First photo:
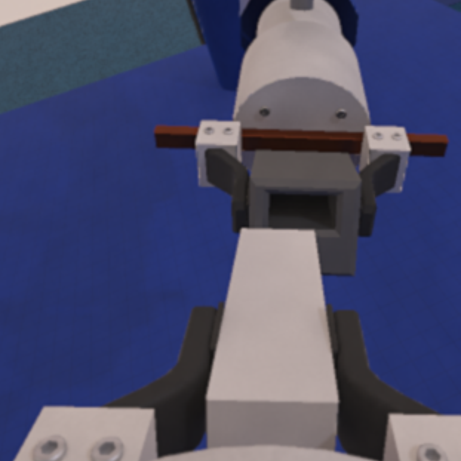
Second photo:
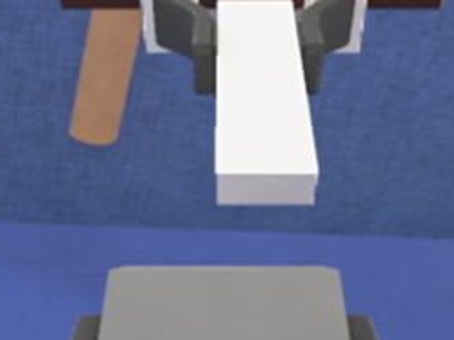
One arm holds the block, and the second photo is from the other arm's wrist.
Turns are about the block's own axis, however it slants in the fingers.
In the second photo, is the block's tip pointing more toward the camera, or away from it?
toward
